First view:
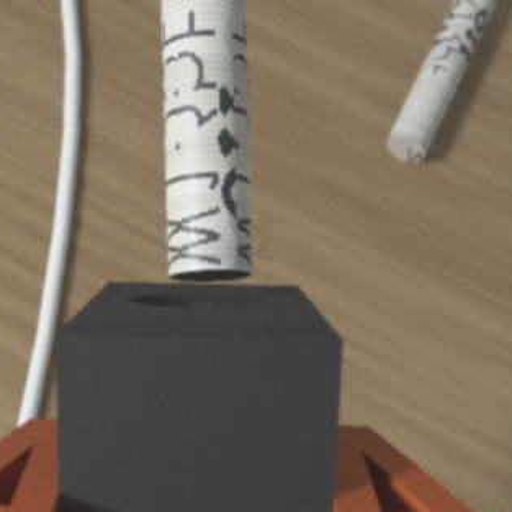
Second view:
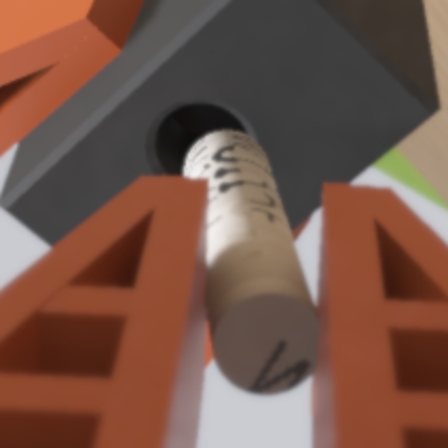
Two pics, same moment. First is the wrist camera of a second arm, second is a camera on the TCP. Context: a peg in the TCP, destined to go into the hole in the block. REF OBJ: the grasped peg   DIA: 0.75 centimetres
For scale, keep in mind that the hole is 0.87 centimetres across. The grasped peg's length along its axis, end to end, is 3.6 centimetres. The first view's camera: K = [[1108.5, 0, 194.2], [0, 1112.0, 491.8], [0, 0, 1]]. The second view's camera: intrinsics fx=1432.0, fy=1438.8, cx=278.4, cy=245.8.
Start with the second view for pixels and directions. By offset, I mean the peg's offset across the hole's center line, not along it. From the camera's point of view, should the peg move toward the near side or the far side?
Toward the near side.

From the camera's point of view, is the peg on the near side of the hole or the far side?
The far side.

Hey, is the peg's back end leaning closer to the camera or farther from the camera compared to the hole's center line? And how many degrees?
12° closer

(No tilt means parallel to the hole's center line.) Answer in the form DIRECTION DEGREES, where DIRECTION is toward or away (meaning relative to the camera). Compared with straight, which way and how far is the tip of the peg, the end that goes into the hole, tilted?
away 12

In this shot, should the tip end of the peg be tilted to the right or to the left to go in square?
It should be tilted to the right.

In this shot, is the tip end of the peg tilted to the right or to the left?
It's tilted to the left.

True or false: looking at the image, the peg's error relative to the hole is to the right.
True
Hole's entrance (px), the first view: (184, 300)
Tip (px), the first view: (210, 275)
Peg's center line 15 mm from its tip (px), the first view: (206, 106)
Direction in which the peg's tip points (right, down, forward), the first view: [0.03, 1.00, 0.04]
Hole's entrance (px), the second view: (201, 149)
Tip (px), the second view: (226, 171)
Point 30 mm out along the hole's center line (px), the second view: (174, 351)
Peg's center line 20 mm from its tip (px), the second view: (246, 254)
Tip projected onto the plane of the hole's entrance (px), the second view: (228, 159)
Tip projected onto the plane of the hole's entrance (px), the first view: (209, 299)
